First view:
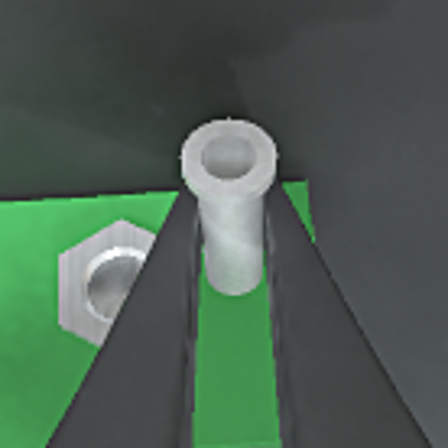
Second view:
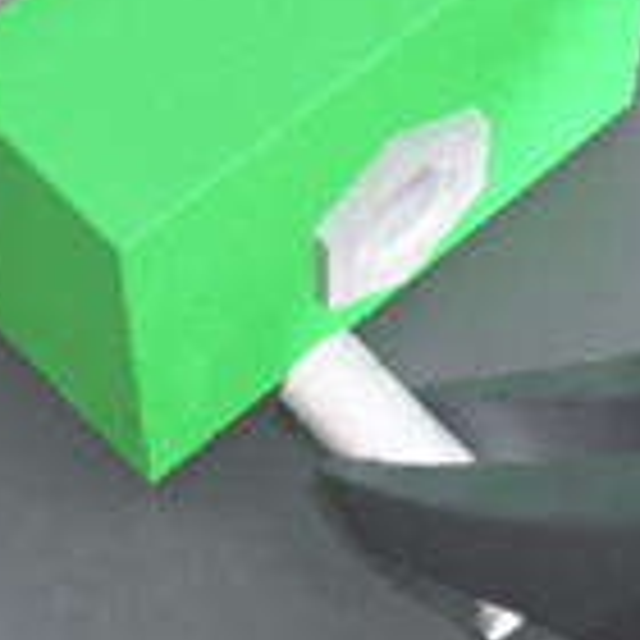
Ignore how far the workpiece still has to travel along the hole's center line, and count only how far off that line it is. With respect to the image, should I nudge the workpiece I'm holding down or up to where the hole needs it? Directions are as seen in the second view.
up
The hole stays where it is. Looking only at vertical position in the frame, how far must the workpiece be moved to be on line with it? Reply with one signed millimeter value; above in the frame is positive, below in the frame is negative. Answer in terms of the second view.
+17 mm
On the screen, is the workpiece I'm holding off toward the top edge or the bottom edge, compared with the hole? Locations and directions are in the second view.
bottom
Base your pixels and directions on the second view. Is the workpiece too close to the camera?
Yes.
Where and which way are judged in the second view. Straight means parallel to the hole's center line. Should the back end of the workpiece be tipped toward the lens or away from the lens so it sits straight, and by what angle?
Toward the lens, 6°
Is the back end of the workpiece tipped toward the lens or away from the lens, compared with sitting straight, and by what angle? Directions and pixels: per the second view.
Away from the lens, 6°
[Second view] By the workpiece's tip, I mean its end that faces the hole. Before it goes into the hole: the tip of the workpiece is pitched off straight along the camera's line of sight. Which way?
Toward the lens
